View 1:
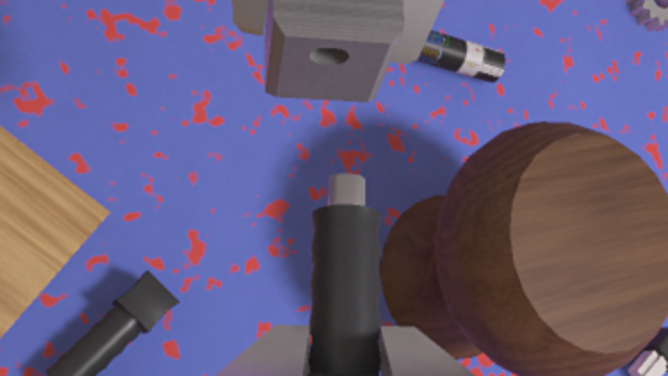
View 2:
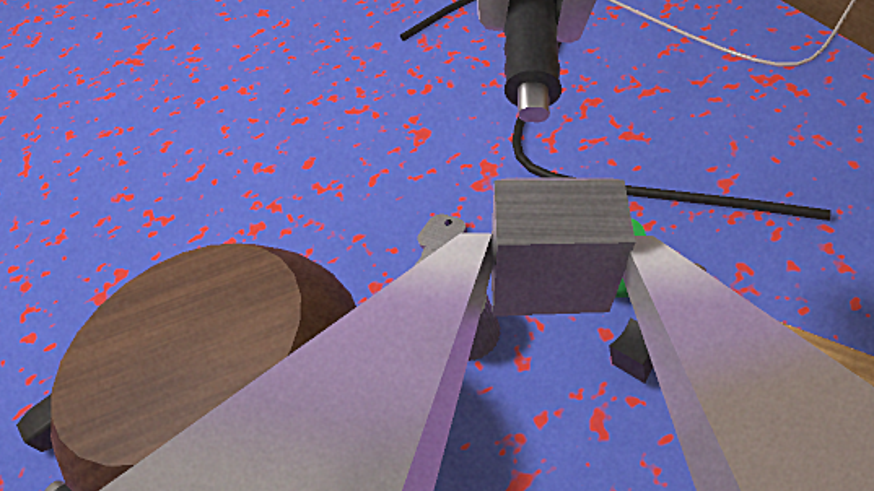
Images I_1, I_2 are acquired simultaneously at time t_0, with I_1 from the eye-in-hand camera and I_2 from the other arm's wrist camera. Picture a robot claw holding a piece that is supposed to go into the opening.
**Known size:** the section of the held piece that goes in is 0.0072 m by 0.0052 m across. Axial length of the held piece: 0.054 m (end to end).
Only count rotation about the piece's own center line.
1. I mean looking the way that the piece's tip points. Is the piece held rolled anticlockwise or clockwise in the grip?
clockwise

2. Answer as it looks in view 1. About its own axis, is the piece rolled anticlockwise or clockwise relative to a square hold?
clockwise

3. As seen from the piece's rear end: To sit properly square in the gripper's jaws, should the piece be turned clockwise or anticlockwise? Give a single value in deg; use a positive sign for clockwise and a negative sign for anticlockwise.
-8
